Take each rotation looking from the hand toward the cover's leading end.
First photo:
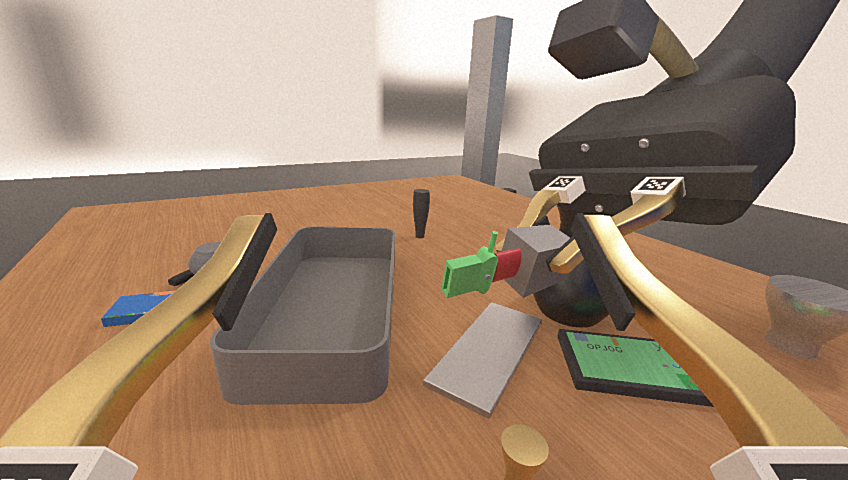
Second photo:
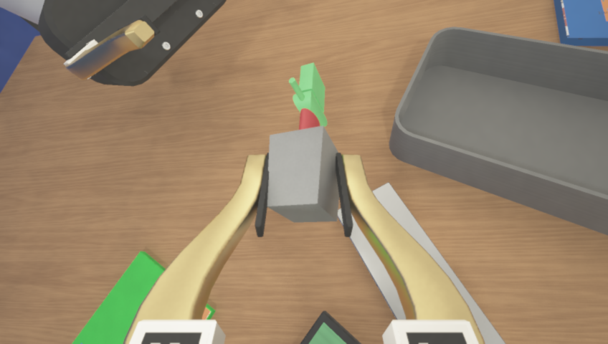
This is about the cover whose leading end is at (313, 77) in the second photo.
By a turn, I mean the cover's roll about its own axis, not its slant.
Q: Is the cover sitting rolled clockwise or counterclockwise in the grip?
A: counterclockwise

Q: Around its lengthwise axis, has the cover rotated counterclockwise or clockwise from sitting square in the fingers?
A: counterclockwise
